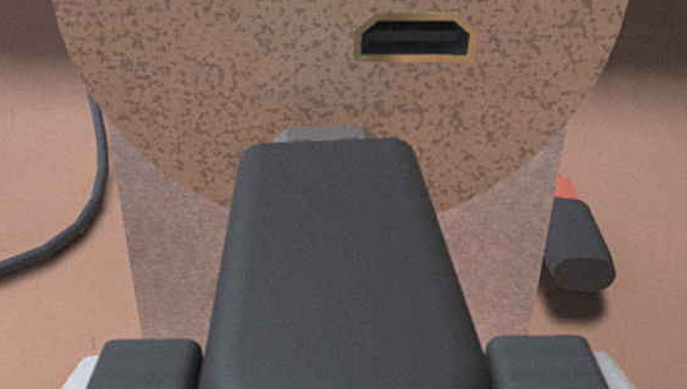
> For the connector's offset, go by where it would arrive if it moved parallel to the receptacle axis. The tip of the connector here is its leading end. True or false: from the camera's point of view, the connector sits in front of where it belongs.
False

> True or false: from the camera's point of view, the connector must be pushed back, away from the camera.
False

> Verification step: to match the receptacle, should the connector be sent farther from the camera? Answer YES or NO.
NO

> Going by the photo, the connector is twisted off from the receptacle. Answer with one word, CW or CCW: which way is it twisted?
CCW

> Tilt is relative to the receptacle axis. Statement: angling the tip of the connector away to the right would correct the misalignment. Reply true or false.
true

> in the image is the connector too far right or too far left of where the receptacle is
too far left

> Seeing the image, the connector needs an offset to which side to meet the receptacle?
The right

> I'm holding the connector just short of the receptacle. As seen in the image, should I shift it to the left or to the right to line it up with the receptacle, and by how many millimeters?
To the right, 13.7 mm
